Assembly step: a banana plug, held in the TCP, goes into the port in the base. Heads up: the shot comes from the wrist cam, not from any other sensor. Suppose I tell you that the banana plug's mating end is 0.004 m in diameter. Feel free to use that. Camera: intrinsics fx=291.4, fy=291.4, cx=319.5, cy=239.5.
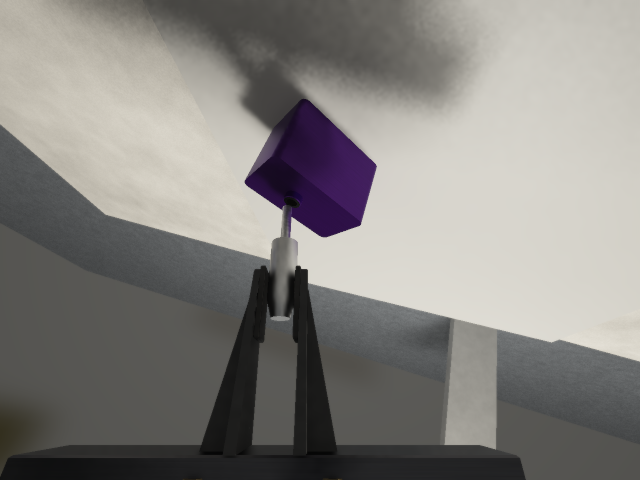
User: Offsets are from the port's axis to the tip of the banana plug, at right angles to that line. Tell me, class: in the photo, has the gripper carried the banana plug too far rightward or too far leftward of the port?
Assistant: It has carried it too far leftward.
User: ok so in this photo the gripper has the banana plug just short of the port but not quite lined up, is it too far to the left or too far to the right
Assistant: too far to the left
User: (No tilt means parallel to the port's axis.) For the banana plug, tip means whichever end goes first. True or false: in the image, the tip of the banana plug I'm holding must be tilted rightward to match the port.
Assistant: True
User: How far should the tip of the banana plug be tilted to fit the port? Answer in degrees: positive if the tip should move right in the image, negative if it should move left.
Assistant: +16°
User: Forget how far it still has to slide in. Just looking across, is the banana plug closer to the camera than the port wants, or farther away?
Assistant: farther away
